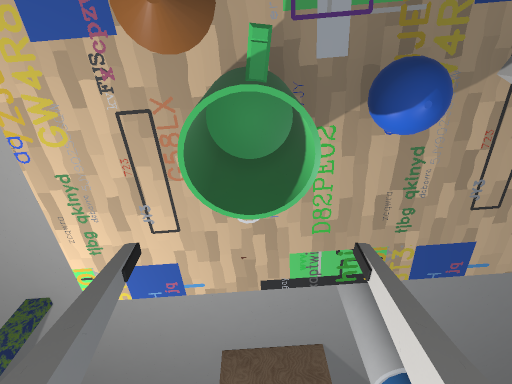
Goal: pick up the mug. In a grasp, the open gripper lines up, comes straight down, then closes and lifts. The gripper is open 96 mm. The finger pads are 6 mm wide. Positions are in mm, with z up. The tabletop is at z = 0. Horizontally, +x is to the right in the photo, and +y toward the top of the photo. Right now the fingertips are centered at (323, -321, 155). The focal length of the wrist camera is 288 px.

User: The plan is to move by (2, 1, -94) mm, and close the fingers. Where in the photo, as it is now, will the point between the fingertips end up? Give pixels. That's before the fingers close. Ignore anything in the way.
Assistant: (251, 165)

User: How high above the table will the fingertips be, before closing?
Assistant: 61 mm

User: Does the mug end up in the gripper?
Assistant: Yes.

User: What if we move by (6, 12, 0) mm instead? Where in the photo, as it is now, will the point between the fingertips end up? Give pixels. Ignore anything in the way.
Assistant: (260, 225)

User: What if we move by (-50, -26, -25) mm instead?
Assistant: (160, 256)
